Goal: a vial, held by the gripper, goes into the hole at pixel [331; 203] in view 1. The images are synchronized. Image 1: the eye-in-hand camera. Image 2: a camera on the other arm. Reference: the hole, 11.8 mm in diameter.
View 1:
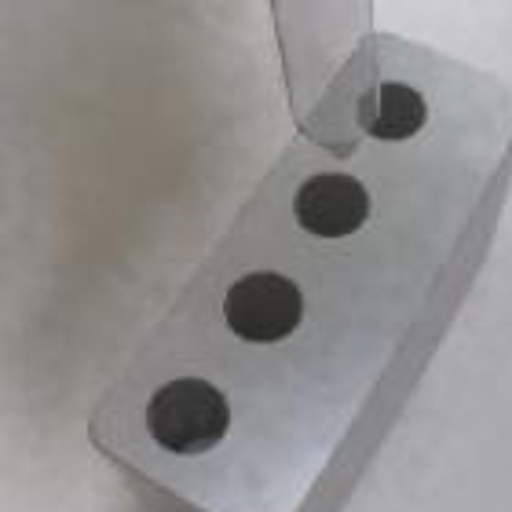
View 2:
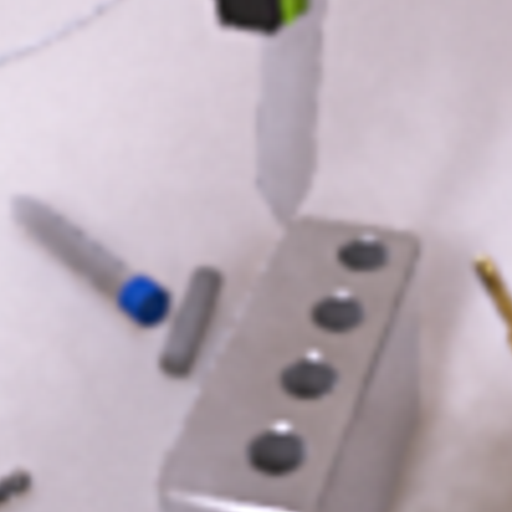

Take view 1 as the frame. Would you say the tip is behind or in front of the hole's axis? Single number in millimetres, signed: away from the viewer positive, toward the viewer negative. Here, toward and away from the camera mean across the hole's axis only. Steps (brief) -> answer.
View 1: tip at x=342, y=151, hole at x=331, y=203
View 2: tip at x=282, y=219, hole at x=309, y=377
Let g be the gap along the axis, d the offset away from view 1's camera, and s the offset to the right in view 1
s ≈ 1.5 mm
In view 1 it looks 6.6 mm out along the axis: 0.47 g + 0.88 d - 0.01 s = 6.6
In view 2 it looks 30.4 mm out along the axis: 0.71 g - 0.7 d - 0.11 s = 30.4
Solving: g = 33.1 mm, d = -10.1 mm
Answer: -10.1

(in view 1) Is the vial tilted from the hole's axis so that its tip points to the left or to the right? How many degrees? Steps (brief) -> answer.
Tip at x=342, y=151
20 mm back along its center line: x=328, y=51
If it were straight, that would be at x=343, y=59
The difference has a component of 14.9 px to the left
At about 9.07 px/mm, that's 14.9 / 9.07 = 1.6 mm
Its tail end leans asin(1.6 / 20) = 5° that way, so its tip points to the right
Answer: 5 degrees right
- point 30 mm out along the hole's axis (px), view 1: x=330, y=100
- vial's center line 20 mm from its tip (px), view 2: x=286, y=134
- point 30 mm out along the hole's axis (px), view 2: x=301, y=263
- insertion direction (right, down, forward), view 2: [-0.01, 0.72, 0.70]
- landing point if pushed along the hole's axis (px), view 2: x=292, y=346
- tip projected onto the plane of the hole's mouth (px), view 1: x=340, y=260

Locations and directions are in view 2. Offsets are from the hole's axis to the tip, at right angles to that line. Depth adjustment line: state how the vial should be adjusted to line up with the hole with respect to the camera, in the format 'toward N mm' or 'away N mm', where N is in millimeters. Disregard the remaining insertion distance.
toward 9.7 mm

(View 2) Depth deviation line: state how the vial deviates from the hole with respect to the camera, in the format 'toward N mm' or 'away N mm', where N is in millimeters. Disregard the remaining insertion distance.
away 9.7 mm
